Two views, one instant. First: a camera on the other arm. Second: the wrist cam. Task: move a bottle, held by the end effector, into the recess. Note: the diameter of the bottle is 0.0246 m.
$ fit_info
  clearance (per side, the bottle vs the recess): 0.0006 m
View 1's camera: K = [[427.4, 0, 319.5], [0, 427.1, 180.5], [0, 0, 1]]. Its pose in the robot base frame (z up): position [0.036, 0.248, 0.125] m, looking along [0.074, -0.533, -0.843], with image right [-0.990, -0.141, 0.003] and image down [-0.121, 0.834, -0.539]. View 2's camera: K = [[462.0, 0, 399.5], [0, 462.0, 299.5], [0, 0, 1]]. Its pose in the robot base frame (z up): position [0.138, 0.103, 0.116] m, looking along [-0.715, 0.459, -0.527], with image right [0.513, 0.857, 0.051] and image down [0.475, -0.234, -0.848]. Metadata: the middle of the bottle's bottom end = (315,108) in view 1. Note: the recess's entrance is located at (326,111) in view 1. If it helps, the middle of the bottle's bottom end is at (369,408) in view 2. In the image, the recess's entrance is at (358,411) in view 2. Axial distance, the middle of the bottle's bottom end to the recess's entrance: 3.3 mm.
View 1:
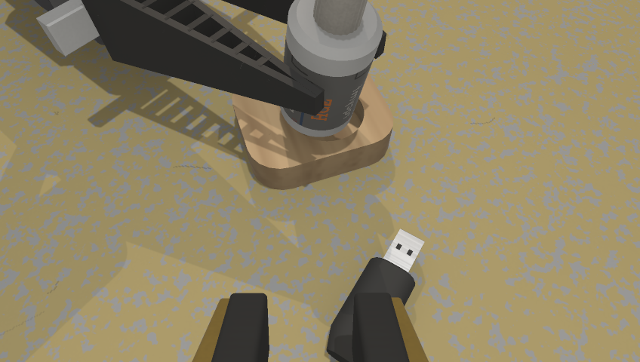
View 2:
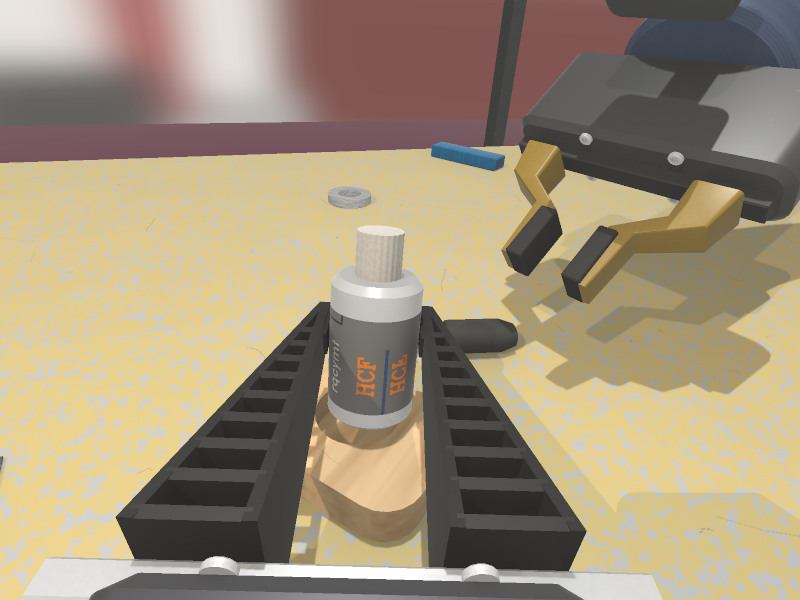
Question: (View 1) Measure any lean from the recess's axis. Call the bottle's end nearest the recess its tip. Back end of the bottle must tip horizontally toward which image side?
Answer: Left
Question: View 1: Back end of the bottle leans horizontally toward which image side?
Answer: Right
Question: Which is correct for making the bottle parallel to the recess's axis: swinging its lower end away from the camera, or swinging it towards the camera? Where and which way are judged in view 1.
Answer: Towards
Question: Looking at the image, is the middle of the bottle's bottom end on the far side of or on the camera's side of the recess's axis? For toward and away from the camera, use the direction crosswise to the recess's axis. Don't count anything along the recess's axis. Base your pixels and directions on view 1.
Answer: Camera's side
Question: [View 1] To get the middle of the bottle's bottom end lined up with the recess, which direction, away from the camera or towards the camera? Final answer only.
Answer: Away
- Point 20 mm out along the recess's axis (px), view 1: (327,67)
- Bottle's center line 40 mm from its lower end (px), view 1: (336,20)
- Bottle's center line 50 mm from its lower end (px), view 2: (380,243)
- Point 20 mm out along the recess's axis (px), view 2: (358,359)
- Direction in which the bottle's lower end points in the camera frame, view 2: [-0.08, 0.93, 0.35]
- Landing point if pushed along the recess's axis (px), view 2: (369,416)
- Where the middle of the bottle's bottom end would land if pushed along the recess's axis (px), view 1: (315,114)
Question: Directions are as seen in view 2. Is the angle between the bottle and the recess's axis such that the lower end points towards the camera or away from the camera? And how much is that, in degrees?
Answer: Towards, 11°
